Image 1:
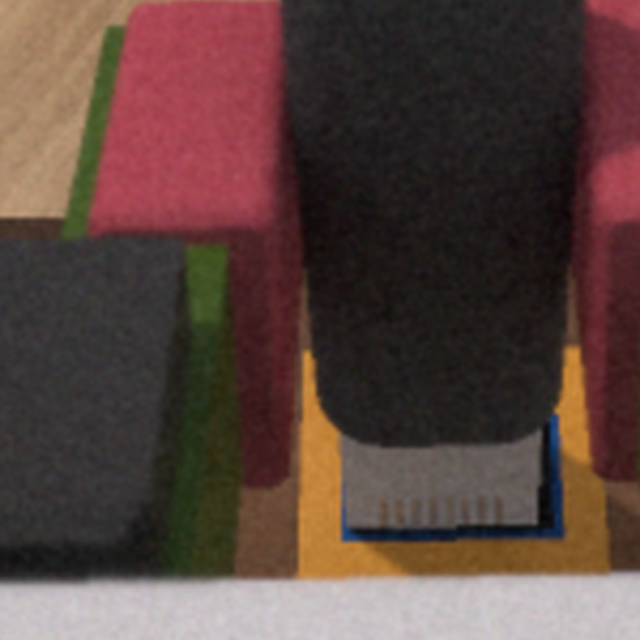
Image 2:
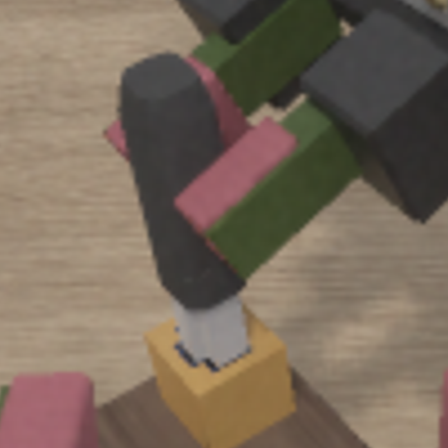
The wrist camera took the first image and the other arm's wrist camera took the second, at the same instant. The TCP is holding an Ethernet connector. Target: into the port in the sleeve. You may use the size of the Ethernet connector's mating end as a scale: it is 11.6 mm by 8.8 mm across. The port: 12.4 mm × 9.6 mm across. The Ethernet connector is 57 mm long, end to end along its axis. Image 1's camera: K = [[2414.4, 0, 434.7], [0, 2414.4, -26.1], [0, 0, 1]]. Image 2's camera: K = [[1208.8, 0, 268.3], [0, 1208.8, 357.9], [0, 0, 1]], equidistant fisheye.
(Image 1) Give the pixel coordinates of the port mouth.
(451, 476)

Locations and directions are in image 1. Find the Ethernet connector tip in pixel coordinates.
(440, 479)

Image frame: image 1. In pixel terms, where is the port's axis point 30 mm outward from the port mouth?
(449, 204)

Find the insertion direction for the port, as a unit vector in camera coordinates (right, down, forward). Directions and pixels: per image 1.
[0.01, 0.64, 0.77]

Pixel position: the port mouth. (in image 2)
(213, 339)

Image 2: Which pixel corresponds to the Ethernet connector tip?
(216, 340)

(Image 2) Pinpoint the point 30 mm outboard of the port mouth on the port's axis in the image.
(185, 212)

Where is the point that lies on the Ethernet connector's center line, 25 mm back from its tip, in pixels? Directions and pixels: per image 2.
(193, 236)

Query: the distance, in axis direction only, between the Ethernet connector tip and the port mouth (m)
0.000

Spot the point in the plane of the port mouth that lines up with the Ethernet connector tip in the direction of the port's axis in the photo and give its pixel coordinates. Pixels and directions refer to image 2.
(216, 341)

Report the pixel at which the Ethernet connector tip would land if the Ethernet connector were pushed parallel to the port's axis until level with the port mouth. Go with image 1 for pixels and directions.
(440, 480)
